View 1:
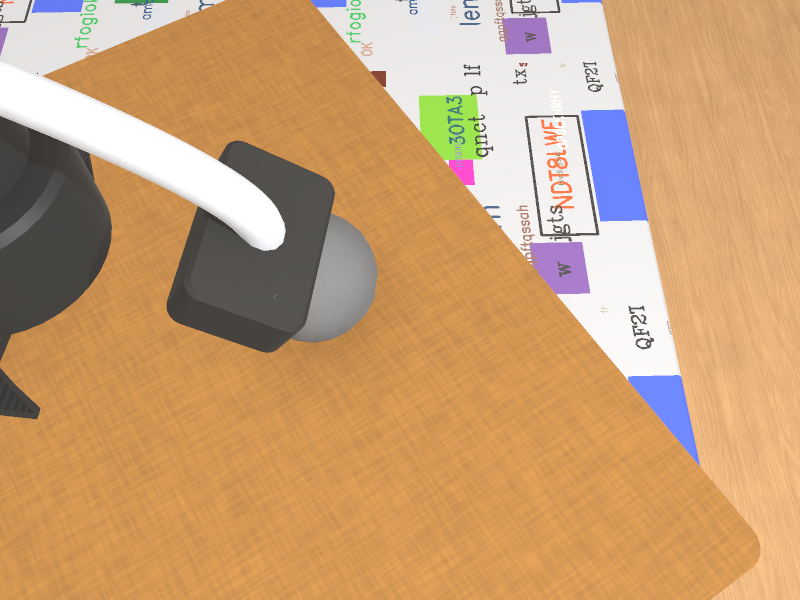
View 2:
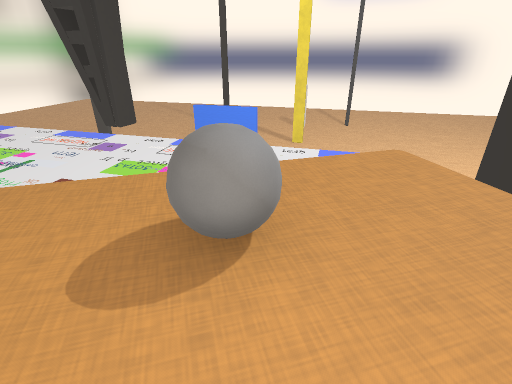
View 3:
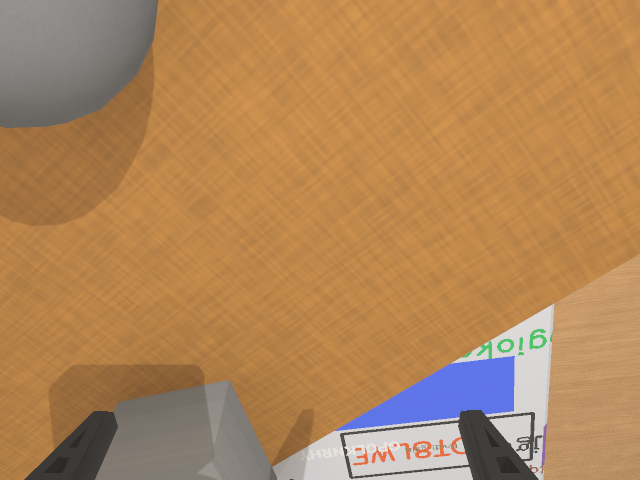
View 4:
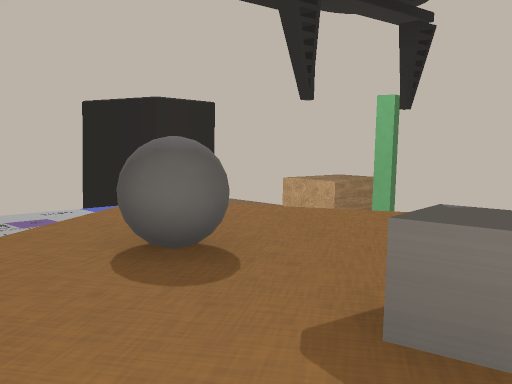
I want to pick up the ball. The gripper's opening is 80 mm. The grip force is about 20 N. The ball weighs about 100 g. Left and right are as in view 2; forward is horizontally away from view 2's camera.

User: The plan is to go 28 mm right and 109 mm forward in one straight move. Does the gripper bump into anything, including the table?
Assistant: No.
